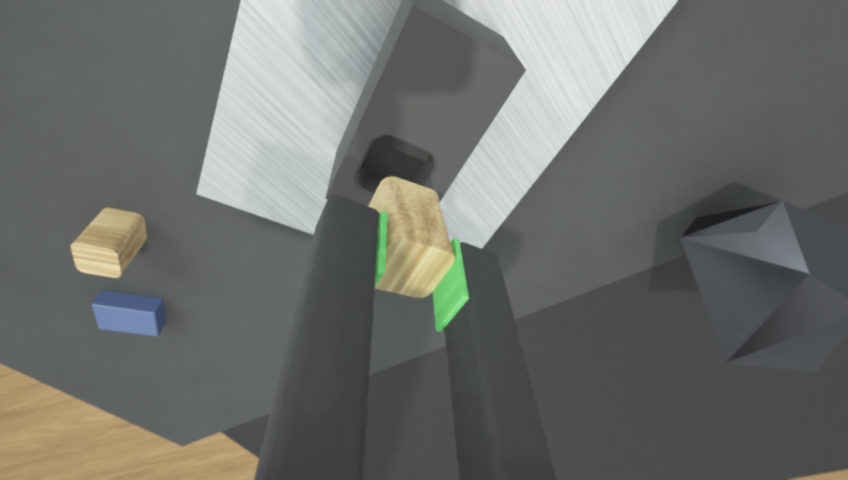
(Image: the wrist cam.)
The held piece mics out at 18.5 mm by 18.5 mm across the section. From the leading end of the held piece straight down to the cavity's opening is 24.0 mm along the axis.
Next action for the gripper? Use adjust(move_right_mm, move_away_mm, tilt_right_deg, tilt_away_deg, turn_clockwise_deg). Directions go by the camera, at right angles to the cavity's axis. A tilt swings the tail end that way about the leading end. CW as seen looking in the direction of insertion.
adjust(-1.8, 2.6, -6, -3, 1)
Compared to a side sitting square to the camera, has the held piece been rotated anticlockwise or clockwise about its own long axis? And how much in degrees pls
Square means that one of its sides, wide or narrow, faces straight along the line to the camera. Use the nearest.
32° clockwise
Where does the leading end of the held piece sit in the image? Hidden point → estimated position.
[400, 206]
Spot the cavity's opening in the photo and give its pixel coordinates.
[395, 172]
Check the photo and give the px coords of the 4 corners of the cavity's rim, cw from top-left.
[378, 131], [440, 159], [410, 209], [351, 185]
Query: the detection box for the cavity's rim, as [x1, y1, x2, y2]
[351, 131, 440, 209]
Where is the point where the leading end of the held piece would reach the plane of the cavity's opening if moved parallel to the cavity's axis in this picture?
[400, 166]
